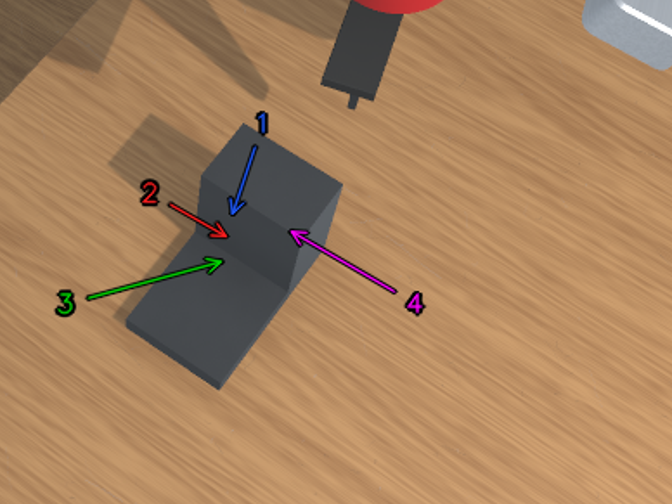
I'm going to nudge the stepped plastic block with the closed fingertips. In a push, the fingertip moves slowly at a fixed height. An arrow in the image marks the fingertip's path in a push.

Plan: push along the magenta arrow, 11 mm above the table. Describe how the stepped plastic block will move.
It slides, and turns counterclockwise by about 20° (seen from above).
